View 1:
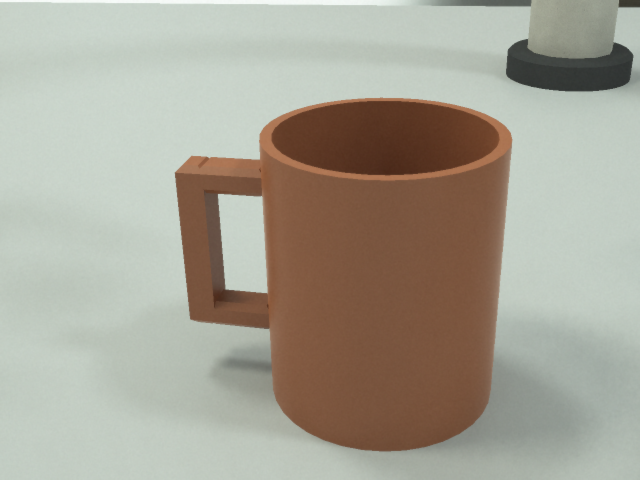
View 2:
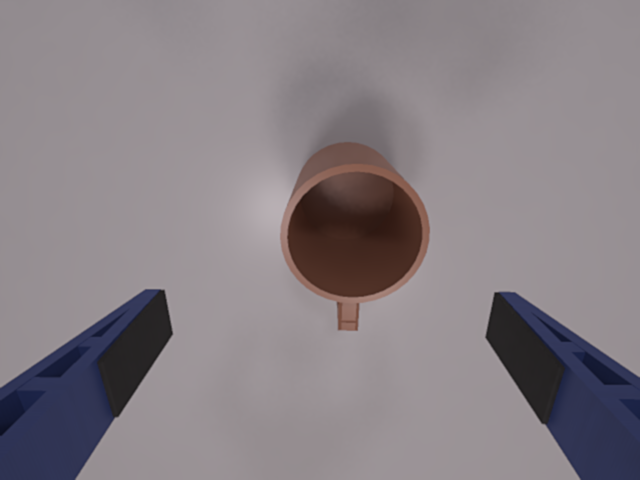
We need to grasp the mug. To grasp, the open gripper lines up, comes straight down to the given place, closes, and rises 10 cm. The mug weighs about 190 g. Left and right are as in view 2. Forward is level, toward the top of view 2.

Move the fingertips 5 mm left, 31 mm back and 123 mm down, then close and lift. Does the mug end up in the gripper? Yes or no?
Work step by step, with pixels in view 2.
Open fingertips: [250, 244] and [390, 245]
Their height above the table: 41 mm
Way in: a finger hits the mug at [406, 273].
Answer: No

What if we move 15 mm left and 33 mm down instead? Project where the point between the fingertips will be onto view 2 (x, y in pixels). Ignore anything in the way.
[286, 262]

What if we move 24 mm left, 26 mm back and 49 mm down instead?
[273, 300]

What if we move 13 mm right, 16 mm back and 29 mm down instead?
[363, 306]

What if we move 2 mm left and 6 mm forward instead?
[320, 294]

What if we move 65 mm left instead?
[96, 310]

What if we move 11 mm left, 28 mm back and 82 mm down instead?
[307, 270]

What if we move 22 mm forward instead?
[328, 239]
